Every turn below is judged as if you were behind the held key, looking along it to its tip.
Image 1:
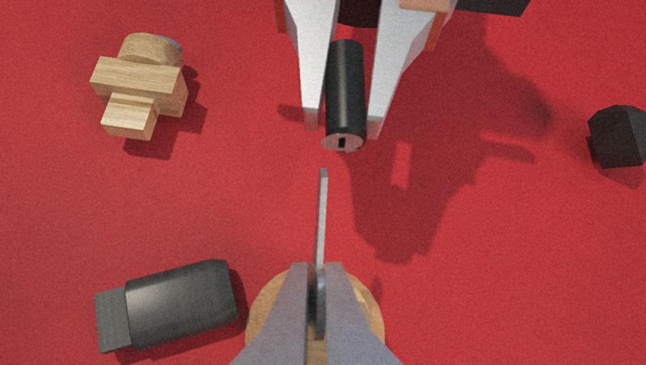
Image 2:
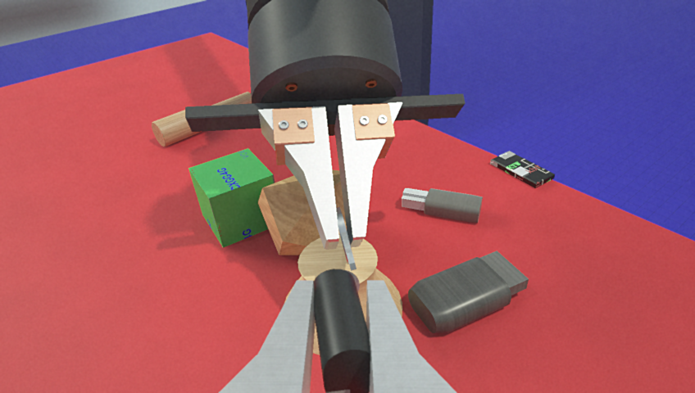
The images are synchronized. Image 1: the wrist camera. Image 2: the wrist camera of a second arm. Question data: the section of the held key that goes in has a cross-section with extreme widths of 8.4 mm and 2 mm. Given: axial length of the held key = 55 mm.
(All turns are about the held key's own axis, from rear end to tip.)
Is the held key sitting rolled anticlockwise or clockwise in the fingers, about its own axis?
clockwise

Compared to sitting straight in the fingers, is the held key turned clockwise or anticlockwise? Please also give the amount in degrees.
clockwise, 11 deg
